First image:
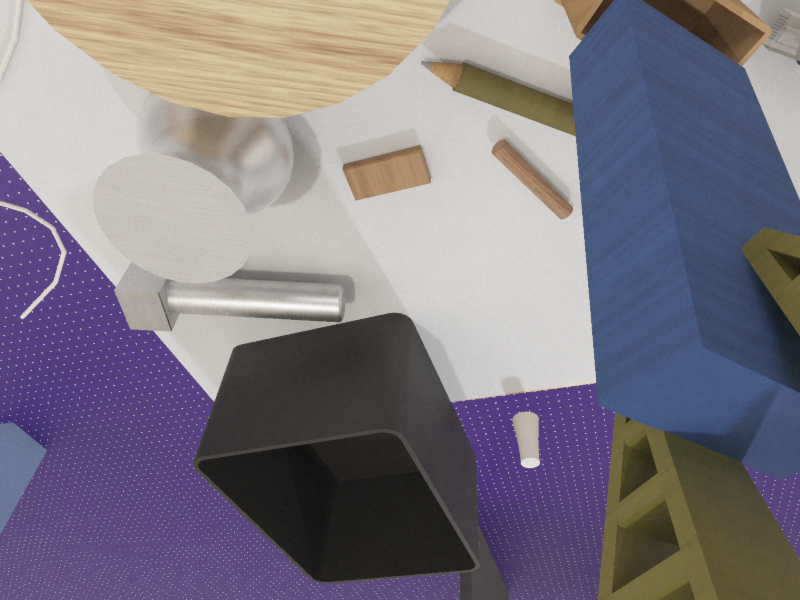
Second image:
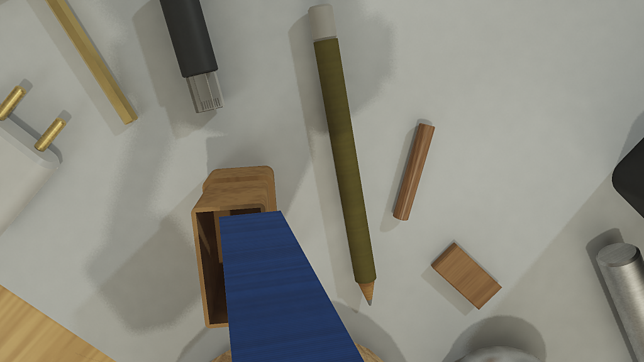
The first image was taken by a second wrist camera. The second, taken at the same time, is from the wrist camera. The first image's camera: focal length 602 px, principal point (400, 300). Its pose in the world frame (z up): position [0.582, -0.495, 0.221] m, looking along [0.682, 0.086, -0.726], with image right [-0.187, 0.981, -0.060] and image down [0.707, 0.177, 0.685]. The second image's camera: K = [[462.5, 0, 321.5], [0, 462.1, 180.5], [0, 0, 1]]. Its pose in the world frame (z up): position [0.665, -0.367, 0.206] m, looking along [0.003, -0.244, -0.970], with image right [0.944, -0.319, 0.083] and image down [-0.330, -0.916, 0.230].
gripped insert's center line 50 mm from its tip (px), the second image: (275, 353)
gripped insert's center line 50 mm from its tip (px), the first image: (687, 186)

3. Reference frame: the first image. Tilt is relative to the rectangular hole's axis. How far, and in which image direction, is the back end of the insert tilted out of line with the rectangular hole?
4.1° to the left

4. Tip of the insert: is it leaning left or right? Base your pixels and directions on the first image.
Right.

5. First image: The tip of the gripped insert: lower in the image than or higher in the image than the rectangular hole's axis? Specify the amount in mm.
lower, 6 mm
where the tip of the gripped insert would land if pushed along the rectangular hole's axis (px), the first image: (652, 56)
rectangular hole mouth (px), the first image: (672, 32)
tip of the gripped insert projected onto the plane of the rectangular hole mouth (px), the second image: (254, 266)

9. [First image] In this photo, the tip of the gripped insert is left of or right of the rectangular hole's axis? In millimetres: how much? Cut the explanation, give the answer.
left, 3 mm
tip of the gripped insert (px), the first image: (655, 62)
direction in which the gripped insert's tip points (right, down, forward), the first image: [0.13, -0.77, 0.62]

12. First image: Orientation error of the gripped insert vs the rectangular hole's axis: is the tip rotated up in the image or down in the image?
up
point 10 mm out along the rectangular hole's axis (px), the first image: (683, 47)
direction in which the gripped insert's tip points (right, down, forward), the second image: [-0.24, -0.22, 0.95]
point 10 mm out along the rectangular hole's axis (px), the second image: (231, 280)
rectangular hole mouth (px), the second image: (234, 267)
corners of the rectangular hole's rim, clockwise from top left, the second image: (195, 212), (260, 207), (270, 318), (209, 324)
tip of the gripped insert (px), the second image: (254, 270)

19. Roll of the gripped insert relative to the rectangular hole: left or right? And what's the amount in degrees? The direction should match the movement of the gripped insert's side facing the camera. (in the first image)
right, 1.2°

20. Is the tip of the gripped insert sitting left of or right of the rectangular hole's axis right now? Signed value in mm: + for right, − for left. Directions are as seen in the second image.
+7

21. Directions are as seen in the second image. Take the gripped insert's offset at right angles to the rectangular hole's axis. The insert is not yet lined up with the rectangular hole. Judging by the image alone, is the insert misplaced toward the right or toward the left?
Toward the right
